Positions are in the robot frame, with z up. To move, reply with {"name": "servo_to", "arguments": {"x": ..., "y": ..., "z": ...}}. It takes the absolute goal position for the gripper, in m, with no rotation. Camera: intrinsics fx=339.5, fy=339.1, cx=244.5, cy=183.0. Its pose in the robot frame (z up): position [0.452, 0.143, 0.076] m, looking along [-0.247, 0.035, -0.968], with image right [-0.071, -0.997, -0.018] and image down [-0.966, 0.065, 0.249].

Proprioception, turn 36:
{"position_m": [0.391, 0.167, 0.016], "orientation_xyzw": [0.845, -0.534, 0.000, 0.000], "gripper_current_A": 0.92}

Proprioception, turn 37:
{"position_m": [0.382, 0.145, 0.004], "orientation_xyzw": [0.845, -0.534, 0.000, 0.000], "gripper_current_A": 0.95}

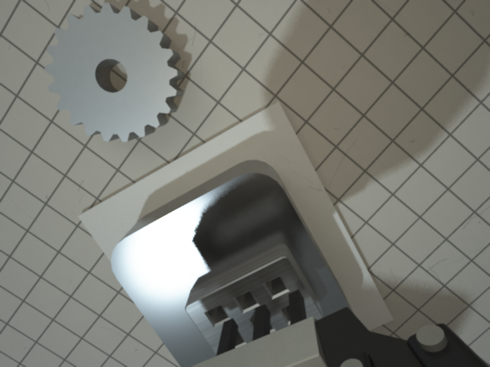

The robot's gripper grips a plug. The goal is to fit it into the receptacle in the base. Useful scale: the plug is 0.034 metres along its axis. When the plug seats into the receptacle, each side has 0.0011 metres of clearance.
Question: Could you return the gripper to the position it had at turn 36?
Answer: {"name": "servo_to", "arguments": {"x": 0.391, "y": 0.167, "z": 0.016}}
